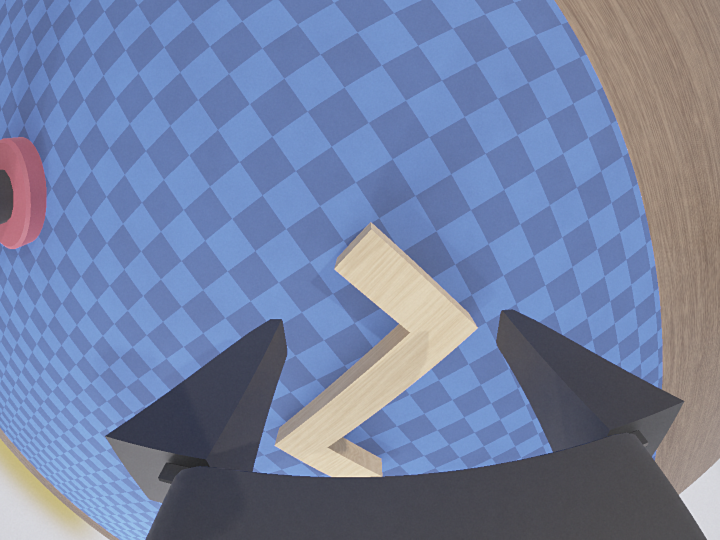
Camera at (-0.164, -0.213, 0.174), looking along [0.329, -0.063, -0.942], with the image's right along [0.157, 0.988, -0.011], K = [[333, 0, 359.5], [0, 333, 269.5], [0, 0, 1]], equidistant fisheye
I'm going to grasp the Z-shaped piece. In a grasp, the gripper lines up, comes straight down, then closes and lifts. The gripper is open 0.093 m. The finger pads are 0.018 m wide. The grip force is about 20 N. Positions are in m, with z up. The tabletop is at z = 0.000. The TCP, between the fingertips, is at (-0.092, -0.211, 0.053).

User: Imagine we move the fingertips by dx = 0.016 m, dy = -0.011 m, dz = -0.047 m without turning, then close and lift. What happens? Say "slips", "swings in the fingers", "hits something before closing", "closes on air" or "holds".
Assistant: hits something before closing

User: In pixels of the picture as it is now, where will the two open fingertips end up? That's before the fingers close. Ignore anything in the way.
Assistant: (291, 320) and (451, 314)

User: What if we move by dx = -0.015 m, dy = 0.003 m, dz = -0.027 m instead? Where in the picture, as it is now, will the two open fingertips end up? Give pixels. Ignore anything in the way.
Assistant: (296, 279) and (485, 272)

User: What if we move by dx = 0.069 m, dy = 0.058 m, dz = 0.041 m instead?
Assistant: (440, 494) and (610, 455)

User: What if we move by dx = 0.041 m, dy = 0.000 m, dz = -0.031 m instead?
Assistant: (315, 369) and (477, 361)

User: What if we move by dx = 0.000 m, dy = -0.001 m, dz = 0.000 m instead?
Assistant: (283, 336) and (496, 327)

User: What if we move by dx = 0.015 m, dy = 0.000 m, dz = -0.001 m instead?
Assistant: (294, 362) and (496, 353)

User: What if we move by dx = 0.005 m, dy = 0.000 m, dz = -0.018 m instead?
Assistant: (295, 326) and (485, 318)

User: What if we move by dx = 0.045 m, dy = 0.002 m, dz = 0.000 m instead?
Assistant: (313, 411) and (496, 400)

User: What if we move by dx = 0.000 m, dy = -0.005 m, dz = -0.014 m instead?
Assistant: (282, 322) and (479, 314)
